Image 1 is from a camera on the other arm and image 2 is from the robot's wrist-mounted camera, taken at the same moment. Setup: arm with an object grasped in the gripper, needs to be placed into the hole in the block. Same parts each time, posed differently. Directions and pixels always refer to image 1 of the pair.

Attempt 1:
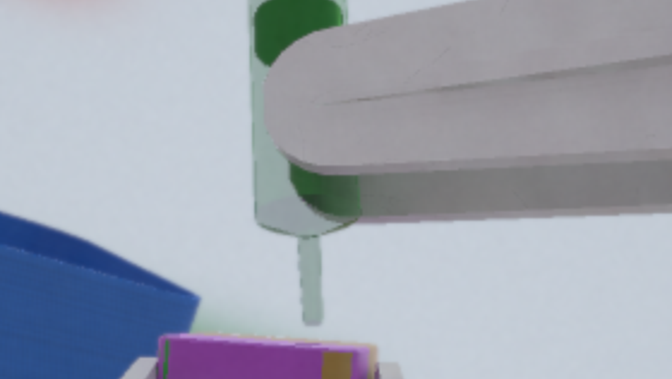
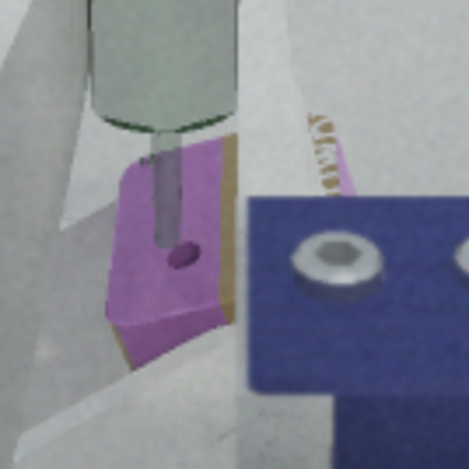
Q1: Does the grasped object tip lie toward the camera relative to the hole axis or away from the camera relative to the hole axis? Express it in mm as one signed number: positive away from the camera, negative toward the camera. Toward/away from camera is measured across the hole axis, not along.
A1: -1.1

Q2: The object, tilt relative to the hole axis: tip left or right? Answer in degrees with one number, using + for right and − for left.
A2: 6
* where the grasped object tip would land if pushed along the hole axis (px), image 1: [311, 344]

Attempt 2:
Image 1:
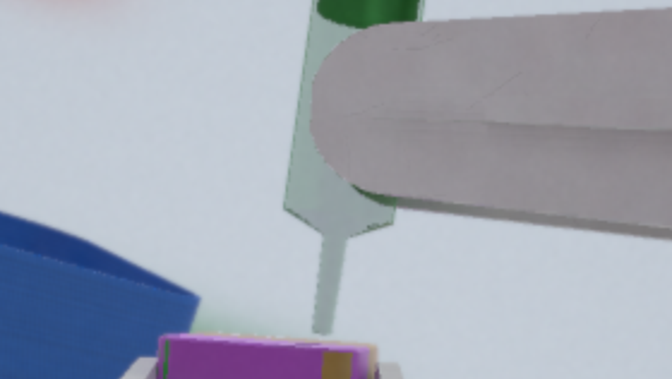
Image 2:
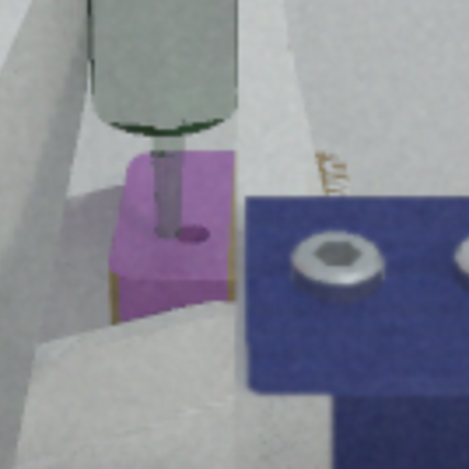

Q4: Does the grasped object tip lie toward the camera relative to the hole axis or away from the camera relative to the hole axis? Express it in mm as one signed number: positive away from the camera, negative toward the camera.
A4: -3.0

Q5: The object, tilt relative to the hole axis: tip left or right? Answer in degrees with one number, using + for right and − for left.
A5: -4
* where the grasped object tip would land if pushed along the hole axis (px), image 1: [320, 345]
